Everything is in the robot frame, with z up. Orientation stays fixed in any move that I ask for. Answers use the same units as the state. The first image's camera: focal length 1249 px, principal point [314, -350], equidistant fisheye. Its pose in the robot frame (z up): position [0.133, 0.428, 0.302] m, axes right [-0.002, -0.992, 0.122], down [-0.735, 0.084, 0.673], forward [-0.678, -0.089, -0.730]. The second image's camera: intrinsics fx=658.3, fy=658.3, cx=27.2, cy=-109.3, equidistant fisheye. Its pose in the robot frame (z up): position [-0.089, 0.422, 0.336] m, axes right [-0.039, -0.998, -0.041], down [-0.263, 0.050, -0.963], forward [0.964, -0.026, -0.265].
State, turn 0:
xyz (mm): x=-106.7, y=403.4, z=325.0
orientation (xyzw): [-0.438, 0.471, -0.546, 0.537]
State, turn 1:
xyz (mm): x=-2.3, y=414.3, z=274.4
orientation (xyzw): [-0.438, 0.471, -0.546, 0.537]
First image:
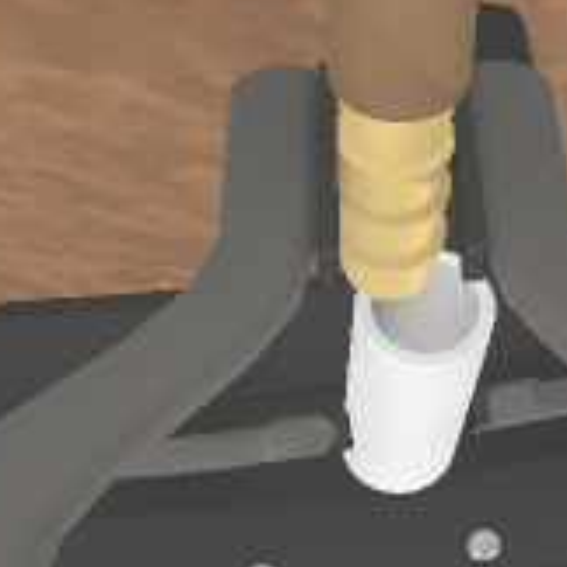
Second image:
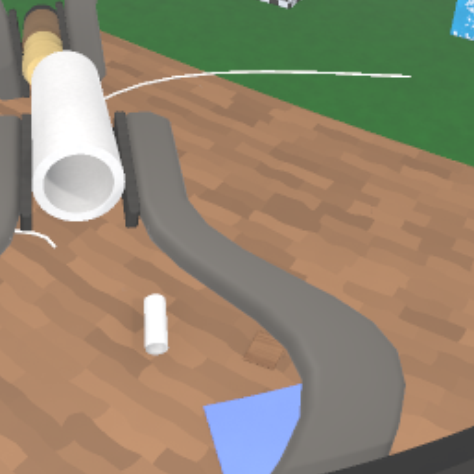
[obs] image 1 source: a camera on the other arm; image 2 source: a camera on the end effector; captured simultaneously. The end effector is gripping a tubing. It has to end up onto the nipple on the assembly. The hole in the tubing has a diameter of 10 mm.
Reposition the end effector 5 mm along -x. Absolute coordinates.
x=-7.3, y=414.3, z=274.4
